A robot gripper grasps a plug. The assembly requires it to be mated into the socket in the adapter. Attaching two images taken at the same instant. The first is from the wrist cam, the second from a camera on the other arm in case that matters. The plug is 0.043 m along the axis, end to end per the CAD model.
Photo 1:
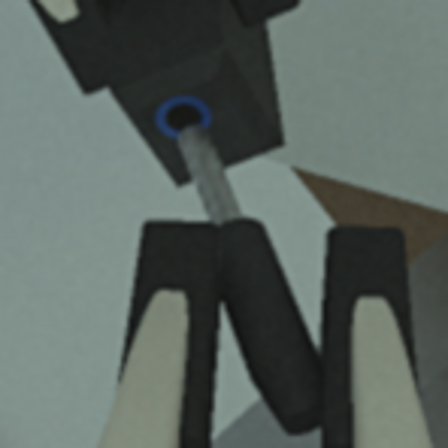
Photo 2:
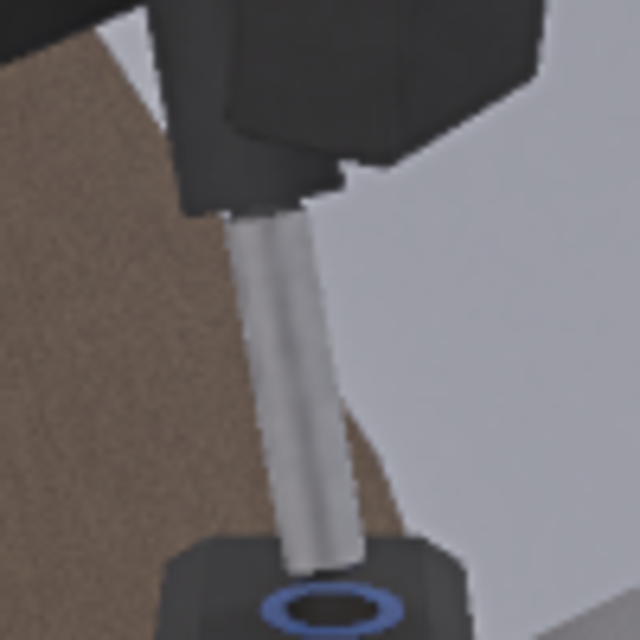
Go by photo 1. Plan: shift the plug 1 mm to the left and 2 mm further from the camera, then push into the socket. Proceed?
Not yet. That move goes the wrong way. Swing the plug's tail end 13° to the left and 6° nearer to the camera, pivoting on its leading end. Shift the plug 1 mm to the left and 2 mm nearer to the camera. Then guide it straight in.
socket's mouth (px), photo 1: (183, 117)
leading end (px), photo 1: (192, 133)
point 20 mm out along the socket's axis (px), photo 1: (190, 231)
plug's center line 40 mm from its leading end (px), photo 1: (296, 396)
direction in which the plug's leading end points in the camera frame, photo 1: [-0.31, -0.70, 0.64]
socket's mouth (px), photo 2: (332, 610)
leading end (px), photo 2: (327, 573)
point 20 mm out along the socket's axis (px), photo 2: (333, 198)
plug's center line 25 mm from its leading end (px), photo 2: (237, 50)
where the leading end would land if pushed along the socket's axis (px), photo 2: (327, 595)
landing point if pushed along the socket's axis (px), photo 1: (191, 127)
